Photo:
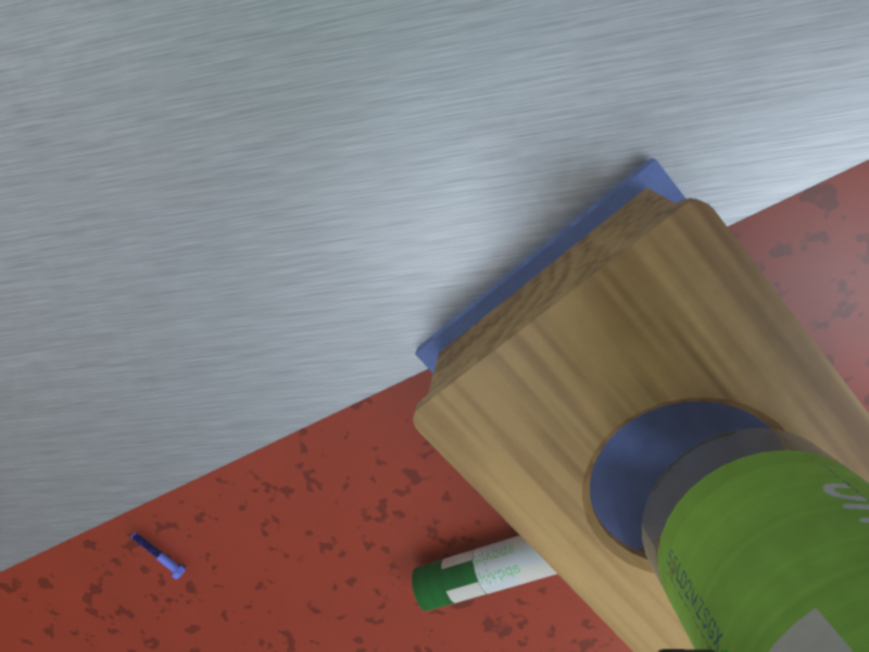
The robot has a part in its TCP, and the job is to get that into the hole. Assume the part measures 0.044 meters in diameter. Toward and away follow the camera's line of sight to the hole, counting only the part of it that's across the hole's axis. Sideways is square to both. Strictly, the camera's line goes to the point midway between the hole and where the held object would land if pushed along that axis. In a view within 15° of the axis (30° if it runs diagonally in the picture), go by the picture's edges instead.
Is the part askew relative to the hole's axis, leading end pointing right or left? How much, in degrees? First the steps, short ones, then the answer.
Leading end at (740, 517)
30 mm back along its center line: (824, 614)
If it were straight, that would be at (804, 628)
The difference has a component of 23.6 px right
At about 6.27 px/mm, that's 23.6 / 6.27 = 3.8 mm
Its rear end leans asin(3.8 / 30) = 7° that way, so its leading end points left
Answer: Left, 7°
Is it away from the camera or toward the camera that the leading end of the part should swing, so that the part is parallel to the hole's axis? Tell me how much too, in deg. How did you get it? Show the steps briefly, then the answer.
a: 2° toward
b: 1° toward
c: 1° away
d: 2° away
Leading end at (740, 517)
30 mm back along its center line: (824, 614)
If it were straight, that would be at (804, 628)
The difference has a component of 5.3 px toward the camera
At about 4.59 px/mm, that's 5.3 / 4.59 = 1.2 mm
Its rear end leans asin(1.2 / 30) = 2° that way, so its leading end points away from the camera
Answer: a
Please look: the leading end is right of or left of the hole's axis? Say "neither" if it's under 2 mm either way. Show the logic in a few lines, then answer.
Leading end at (740, 517), hole at (690, 492)
Gap along the axis ≈ 8.2 mm
Pushed straight in, it lands at (727, 494)
Its miss has a component of 31.3 px right
Scale that way ≈ 4.52 px/mm
Offset = 31.3 / 4.52 = 6.9 mm
Answer: Right
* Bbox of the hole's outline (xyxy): [590, 405, 795, 570]
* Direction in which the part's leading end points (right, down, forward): [0.02, -0.26, 0.96]
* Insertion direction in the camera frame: [0.11, -0.36, 0.93]
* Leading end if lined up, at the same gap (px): (701, 515)
